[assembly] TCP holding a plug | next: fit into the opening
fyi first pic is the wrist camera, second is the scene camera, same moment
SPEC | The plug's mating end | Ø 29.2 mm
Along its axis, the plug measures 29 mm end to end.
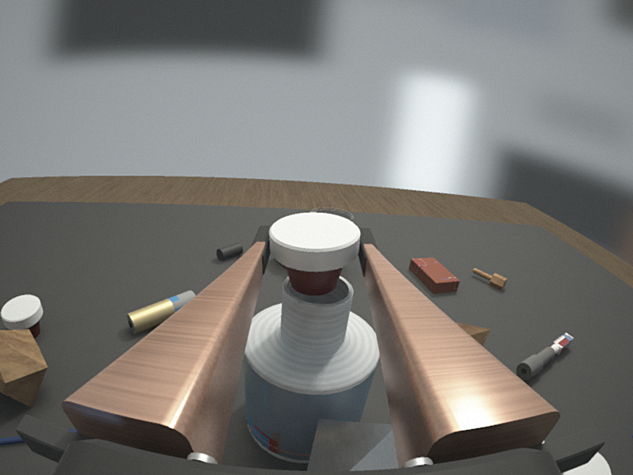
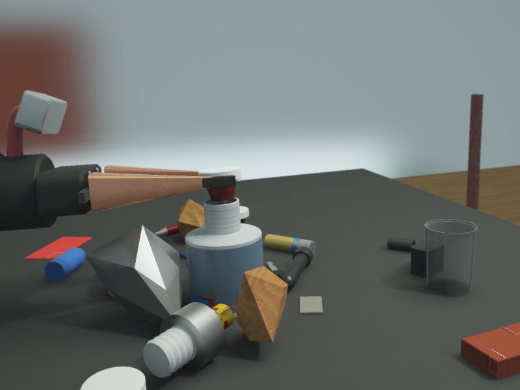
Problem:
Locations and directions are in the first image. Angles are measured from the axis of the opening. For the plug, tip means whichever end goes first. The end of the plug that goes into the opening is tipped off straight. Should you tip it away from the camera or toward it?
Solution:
toward
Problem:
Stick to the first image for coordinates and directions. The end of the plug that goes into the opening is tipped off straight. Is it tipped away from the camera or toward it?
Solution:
away
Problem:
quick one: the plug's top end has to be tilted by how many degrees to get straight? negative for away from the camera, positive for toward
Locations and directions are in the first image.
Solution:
-3°
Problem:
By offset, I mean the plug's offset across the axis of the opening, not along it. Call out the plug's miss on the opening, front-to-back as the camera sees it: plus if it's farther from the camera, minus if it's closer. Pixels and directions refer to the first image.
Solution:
+2 mm
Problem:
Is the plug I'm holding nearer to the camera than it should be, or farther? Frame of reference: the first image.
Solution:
It's farther than it should be.
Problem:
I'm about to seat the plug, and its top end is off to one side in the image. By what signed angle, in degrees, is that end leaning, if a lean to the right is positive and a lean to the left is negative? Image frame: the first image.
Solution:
-4°
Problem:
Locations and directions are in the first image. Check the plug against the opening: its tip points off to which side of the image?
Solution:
Right
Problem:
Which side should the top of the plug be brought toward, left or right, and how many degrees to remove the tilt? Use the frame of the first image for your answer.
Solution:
Right, 4°
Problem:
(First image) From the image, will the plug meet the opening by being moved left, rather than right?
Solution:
No
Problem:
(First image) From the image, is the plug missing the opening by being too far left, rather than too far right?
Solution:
Yes
